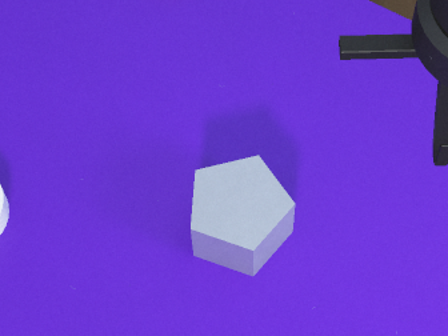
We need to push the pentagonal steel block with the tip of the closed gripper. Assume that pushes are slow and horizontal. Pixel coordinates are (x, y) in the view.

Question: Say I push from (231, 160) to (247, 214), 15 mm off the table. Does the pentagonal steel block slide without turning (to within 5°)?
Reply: No
